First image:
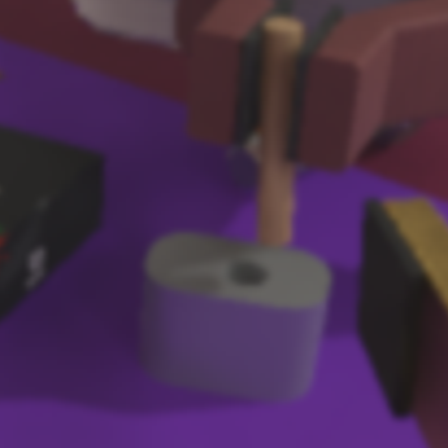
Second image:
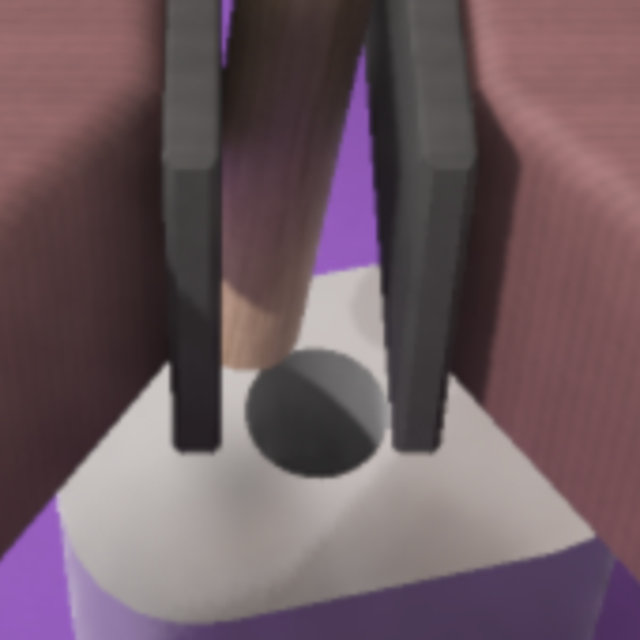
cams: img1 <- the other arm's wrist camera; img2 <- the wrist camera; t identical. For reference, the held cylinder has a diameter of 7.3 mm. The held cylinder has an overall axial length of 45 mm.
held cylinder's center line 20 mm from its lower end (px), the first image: [277, 148]
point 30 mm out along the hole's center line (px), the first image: [262, 145]
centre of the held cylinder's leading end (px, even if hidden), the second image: [244, 323]
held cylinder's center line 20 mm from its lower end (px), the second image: [276, 142]
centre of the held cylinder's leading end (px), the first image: [273, 239]
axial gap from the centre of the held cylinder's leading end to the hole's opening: 10 mm
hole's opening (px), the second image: [316, 411]

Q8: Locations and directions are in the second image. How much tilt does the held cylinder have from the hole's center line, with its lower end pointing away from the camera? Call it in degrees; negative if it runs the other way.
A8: 1

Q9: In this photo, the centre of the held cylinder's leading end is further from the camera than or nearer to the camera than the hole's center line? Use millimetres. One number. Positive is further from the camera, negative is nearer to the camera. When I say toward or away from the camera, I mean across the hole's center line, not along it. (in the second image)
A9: 0
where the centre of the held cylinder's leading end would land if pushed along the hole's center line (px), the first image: [267, 280]
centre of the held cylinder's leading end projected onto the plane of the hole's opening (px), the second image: [243, 404]
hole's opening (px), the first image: [245, 273]
